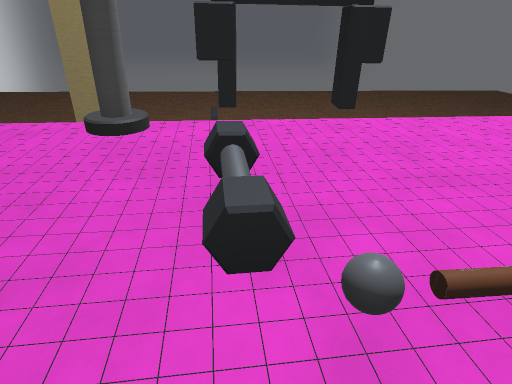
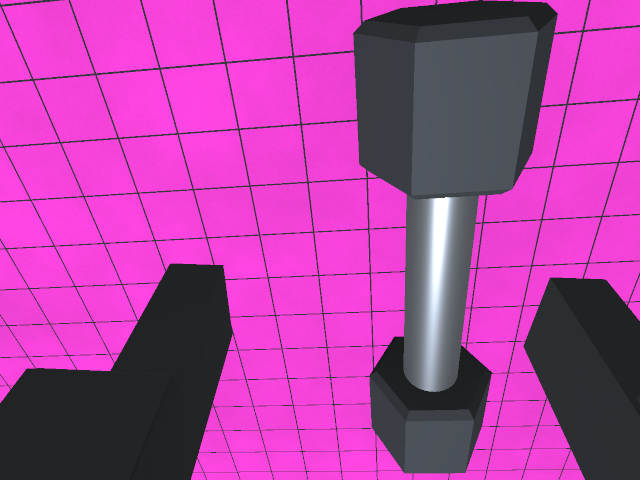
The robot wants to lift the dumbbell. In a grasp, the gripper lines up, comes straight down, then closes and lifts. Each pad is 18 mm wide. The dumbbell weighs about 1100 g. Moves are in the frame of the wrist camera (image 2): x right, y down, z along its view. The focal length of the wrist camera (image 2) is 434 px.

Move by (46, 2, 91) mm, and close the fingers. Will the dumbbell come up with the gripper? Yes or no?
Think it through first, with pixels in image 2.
Open fingertips: (388, 275) and (538, 280)
Their height above the table: 18 mm
Way in: clear.
The fingers overlap it by 18 mm from their tips.
Width at the pads: 24 mm
Once gripped, the pads press on it head-on.
Weight: about 1100 g
Center of mass: (435, 284), 1 mm horizontally from the middle of where it's gripped
The pads can hold that.
Answer: Yes

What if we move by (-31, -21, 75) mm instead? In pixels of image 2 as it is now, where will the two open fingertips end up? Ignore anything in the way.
(187, 216) and (348, 222)

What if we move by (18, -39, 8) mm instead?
(320, 114) and (602, 121)

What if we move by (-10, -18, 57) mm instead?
(235, 220) and (418, 227)

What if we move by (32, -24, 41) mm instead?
(369, 199) and (577, 206)

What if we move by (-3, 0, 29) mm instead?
(239, 286) and (467, 295)

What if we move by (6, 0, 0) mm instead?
(259, 300) and (566, 312)

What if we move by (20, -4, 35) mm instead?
(327, 266) and (544, 274)
